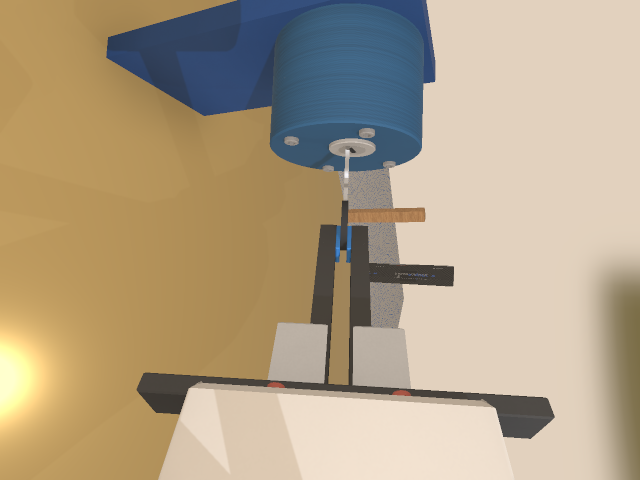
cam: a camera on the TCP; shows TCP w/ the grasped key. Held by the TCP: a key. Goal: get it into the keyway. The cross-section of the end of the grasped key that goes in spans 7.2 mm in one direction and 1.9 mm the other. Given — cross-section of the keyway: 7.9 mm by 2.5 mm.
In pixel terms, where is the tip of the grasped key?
x=347, y=146
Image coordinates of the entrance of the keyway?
x=352, y=150
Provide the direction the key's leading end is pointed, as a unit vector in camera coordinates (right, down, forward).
[0.05, -0.98, 0.17]
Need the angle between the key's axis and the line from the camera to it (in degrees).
66
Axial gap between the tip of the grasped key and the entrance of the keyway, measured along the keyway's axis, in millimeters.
0.3 mm
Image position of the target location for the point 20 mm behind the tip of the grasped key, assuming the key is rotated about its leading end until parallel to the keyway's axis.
x=346, y=188
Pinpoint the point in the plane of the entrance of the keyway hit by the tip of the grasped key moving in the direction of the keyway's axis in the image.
x=347, y=146
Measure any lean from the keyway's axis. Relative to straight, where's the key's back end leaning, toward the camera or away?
It's leaning toward the camera.
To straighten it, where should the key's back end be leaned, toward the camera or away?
It should be leaned away from the camera.
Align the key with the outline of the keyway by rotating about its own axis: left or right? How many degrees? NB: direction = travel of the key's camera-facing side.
Unclear from this view: probably between 41° left and 10° left. A closer look or another angle would help.
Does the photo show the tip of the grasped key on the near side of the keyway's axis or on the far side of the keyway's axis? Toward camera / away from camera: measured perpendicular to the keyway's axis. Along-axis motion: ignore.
Near side
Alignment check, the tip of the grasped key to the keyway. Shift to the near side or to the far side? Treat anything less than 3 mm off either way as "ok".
Far side
